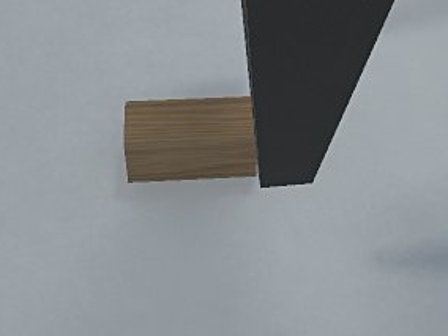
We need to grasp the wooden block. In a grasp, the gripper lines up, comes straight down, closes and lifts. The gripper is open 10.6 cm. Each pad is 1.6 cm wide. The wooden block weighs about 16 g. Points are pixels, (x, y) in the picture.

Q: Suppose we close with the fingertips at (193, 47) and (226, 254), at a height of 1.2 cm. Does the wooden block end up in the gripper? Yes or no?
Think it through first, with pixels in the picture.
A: Way in: clear.
The fingers overlap it by 1.3 cm from their tips.
Width at the pads: 2.1 cm
Once gripped, the pads press on it head-on.
Weight: about 16 g
Center of mass: (191, 139), 0.7 cm horizontally from the middle of where it's gripped
The pads can hold that.
Answer: Yes
